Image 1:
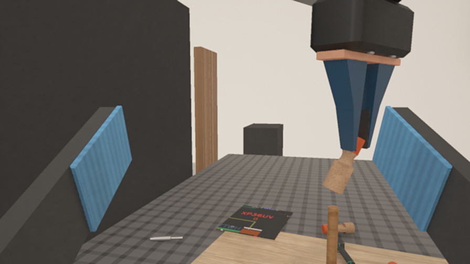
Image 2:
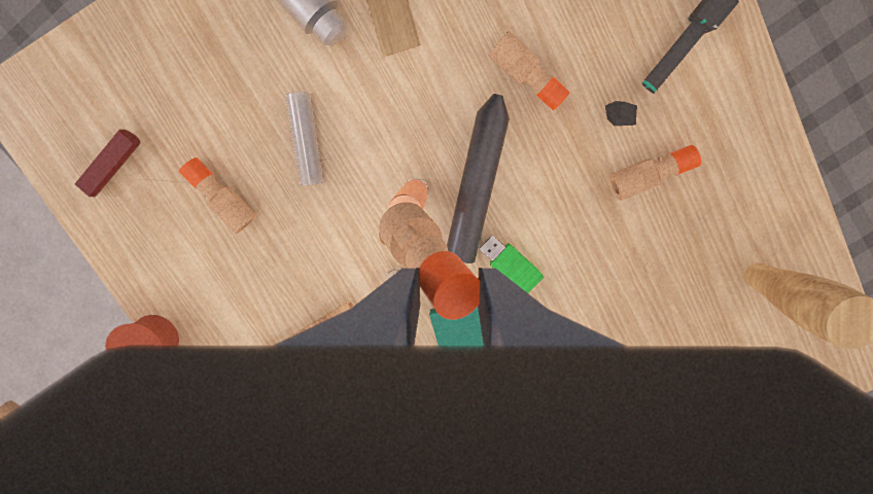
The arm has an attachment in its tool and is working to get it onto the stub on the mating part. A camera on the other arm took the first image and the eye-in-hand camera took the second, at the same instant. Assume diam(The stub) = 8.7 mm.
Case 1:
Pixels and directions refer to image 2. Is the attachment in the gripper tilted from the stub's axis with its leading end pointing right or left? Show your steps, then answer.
Leading end at [403, 225]
30 mm back along its center line: [433, 264]
If it were straight, that would be at [393, 245]
The difference has a component of 39.0 px right
At about 3.43 px/mm, that's 39.0 / 3.43 = 11.4 mm
Its back end leans asin(11.4 / 30) = 22° that way, so its leading end points left
Answer: Left
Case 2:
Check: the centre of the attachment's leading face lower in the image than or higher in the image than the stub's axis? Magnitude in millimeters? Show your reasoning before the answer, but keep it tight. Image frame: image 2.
Leading end at [403, 225], stub at [390, 235]
Gap along the axis ≈ 12.2 mm
Pushed straight on, it lands at [406, 219]
Its miss has a component of 16.3 px toward the top of the picture
Scale that way ≈ 2.64 px/mm
Offset = 16.3 / 2.64 = 6.2 mm
Answer: 6.2 mm higher
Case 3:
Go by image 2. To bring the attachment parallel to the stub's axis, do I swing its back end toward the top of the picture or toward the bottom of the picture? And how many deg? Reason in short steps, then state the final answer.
Leading end at [403, 225]
30 mm back along its center line: [433, 264]
If it were straight, that would be at [393, 245]
The difference has a component of 20.8 px toward the bottom of the picture
At about 3.32 px/mm, that's 20.8 / 3.32 = 6.3 mm
Its back end leans asin(6.3 / 30) = 12° that way, so its leading end points toward the top of the picture
Answer: 12° up
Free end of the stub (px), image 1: [333, 207]
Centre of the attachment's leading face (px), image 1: [331, 189]
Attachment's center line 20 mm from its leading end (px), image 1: [342, 168]
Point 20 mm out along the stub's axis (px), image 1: [334, 183]
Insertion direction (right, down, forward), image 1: [0.00, 0.99, 0.11]
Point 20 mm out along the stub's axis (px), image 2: [383, 248]
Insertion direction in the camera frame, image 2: [0.02, -0.24, 0.97]
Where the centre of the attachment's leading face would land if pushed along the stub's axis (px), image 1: [331, 203]
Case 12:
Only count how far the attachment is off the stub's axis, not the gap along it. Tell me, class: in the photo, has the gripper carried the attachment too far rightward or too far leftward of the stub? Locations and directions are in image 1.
It has carried it too far leftward.
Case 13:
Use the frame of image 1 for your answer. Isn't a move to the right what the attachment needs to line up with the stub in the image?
Yes
